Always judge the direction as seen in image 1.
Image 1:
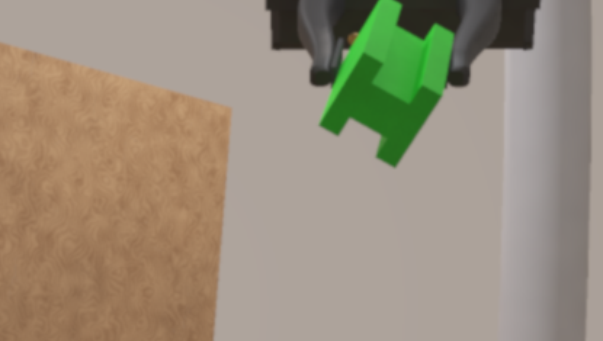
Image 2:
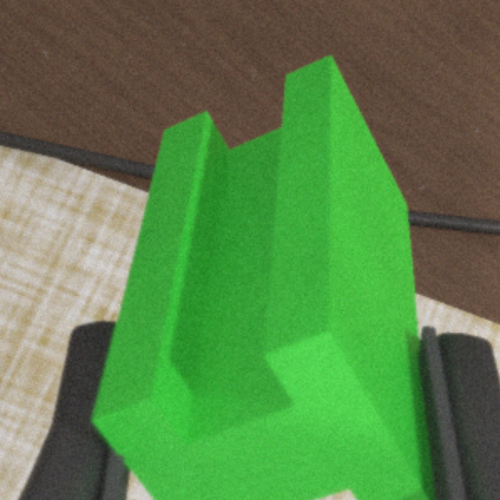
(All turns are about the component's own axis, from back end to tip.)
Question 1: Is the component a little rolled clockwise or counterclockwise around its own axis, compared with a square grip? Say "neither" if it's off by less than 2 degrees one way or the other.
clockwise
